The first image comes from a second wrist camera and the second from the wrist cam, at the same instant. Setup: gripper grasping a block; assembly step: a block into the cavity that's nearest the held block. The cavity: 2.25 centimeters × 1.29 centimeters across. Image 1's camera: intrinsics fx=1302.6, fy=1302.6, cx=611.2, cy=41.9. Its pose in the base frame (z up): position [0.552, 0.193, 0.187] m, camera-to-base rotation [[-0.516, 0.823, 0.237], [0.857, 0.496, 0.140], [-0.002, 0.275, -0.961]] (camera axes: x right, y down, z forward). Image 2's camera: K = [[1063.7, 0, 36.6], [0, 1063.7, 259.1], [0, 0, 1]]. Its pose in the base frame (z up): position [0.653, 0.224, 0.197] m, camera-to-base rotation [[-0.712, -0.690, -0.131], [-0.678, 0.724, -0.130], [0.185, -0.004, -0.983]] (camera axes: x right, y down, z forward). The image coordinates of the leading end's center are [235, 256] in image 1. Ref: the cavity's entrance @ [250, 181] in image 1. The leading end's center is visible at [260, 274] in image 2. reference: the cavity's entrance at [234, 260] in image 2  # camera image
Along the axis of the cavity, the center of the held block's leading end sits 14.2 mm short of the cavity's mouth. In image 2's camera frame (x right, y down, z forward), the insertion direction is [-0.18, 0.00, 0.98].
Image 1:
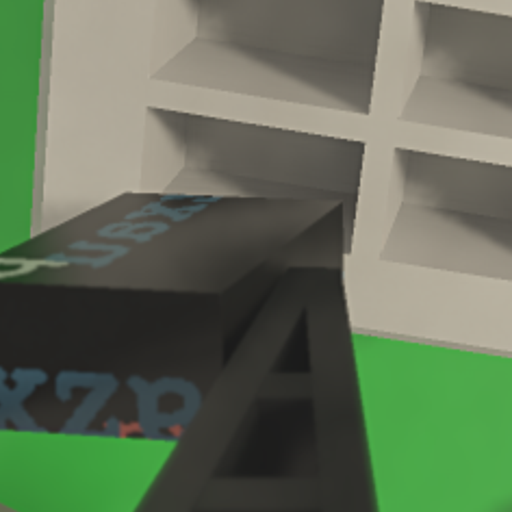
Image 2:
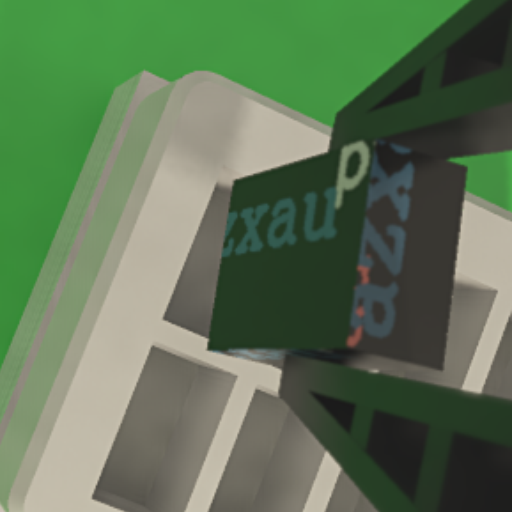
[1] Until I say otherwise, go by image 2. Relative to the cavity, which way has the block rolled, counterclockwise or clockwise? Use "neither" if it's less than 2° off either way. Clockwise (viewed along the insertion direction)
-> Counterclockwise

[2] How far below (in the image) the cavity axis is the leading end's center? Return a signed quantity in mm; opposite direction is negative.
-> 2

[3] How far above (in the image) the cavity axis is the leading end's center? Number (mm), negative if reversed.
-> -2

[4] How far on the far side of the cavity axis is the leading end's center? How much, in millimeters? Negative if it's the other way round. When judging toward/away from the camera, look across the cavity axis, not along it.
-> -2

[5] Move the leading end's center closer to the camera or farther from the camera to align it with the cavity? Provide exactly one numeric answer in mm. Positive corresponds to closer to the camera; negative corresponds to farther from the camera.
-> -2

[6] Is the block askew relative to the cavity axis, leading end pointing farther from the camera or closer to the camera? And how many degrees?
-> Closer, 10.0°

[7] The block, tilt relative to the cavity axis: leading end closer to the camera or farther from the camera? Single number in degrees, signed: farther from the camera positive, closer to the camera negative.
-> -10.0

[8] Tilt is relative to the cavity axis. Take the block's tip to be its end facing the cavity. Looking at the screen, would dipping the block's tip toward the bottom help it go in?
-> No

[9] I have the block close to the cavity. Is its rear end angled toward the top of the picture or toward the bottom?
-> Top

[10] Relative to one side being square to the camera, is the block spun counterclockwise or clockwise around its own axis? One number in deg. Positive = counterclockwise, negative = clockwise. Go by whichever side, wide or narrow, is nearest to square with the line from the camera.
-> -19.5
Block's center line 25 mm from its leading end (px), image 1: [99, 351]
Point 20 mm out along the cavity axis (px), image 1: [189, 266]
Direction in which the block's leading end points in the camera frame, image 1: [0.12, -0.13, 0.98]
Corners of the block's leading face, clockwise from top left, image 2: [233, 180], [311, 203], [287, 369], [206, 350]
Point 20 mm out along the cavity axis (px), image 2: [297, 259]
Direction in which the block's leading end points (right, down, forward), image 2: [-0.35, 0.09, 0.93]
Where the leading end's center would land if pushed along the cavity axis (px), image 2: [219, 273]
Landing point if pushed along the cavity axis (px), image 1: [273, 197]
